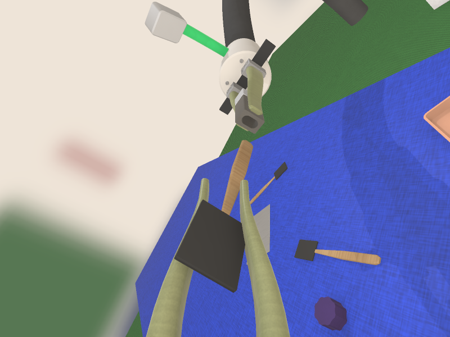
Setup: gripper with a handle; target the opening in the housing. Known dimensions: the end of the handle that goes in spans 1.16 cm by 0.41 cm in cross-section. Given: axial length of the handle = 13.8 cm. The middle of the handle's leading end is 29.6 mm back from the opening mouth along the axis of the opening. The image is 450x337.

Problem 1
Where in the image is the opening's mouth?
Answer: (249, 122)

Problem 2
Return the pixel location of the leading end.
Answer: (247, 142)

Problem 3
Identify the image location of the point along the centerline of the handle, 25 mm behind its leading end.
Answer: (243, 155)

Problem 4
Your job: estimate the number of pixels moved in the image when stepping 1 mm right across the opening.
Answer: 1.0

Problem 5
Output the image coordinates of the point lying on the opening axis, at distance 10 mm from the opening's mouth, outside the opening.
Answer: (250, 127)

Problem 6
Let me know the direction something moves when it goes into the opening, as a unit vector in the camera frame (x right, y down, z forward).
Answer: [0.02, -0.63, 0.77]

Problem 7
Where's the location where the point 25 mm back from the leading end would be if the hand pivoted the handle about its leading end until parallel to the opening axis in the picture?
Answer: (249, 159)

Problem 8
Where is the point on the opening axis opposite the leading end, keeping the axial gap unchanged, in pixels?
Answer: (251, 138)

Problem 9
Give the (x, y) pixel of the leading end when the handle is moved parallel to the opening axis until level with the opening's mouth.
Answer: (246, 126)

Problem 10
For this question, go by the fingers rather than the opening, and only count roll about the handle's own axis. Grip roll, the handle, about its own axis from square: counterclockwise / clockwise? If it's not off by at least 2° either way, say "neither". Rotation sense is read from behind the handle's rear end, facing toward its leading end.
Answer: clockwise

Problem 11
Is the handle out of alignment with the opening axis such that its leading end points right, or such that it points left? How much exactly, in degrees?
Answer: 9° right

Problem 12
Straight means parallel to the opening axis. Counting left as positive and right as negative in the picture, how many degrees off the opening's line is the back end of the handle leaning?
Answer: 9°

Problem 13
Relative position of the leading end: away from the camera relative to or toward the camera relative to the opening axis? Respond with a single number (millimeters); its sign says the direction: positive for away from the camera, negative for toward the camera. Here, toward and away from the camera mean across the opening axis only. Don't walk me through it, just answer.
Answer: +4.2

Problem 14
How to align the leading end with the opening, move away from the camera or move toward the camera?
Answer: toward

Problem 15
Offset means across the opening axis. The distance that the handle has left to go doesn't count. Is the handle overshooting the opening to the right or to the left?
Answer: left

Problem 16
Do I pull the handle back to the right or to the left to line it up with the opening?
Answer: right

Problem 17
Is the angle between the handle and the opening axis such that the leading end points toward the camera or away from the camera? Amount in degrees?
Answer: 10° away

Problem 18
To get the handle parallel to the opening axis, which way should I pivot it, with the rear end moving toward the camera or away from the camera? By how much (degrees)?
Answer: 10° away
